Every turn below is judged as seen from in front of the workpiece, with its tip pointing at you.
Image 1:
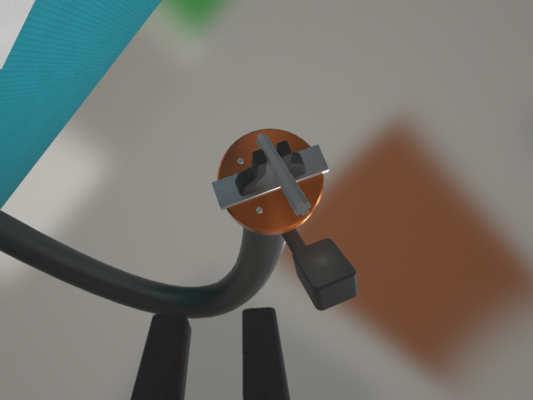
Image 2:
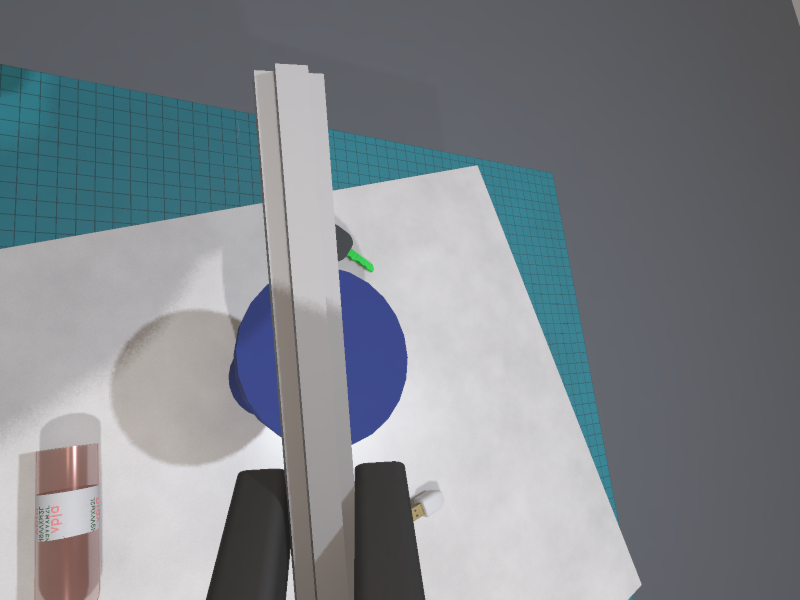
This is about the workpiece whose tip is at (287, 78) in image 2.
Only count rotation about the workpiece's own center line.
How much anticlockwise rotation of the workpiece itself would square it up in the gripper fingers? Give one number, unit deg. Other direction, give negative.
-16

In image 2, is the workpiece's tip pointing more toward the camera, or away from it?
away
